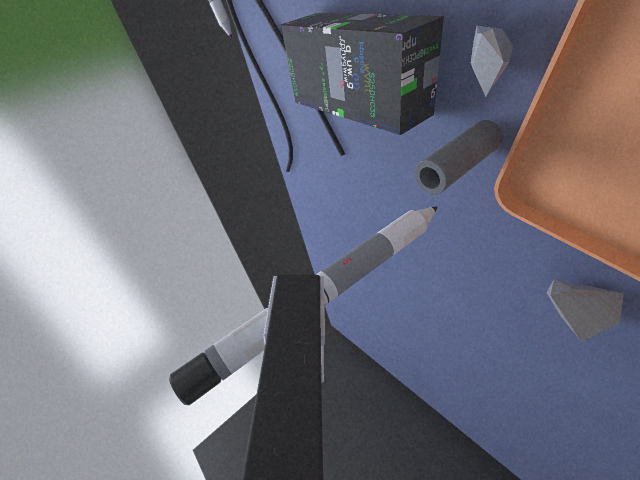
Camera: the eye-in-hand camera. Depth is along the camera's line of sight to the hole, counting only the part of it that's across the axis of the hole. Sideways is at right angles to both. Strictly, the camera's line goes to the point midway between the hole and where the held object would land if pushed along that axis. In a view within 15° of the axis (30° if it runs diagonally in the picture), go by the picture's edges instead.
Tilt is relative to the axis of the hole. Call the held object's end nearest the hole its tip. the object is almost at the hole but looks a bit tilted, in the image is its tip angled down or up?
its tip is angled down.

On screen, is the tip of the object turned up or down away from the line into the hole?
down

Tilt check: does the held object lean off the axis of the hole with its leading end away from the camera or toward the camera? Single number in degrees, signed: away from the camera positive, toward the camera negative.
-2.0

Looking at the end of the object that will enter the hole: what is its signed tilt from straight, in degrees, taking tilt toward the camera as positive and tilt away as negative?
2.0°

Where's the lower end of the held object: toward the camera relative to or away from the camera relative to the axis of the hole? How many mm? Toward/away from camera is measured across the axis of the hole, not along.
toward, 17.5 mm

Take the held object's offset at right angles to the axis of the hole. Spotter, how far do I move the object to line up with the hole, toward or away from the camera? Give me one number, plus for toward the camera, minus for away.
-17.5 mm
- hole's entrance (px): (429, 178)
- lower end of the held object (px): (436, 207)
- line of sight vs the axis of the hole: 44.6°
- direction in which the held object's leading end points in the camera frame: [0.78, -0.50, 0.37]
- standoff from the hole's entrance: 27.0 mm
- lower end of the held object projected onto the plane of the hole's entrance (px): (465, 184)
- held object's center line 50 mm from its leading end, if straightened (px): (372, 259)
